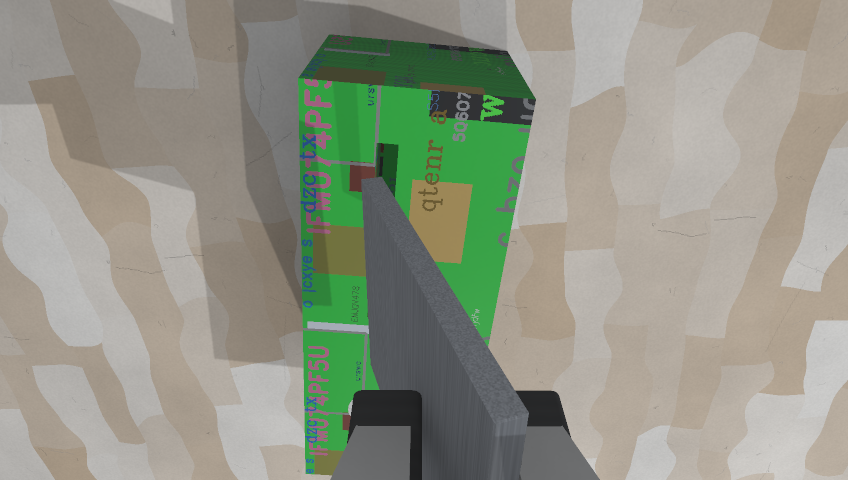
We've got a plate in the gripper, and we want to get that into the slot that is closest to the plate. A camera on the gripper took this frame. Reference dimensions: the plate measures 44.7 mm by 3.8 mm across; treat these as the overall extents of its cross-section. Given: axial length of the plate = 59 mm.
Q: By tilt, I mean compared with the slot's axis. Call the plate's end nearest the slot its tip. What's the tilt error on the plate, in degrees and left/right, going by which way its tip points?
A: 18° left
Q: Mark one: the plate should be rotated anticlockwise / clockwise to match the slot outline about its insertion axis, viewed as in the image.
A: clockwise
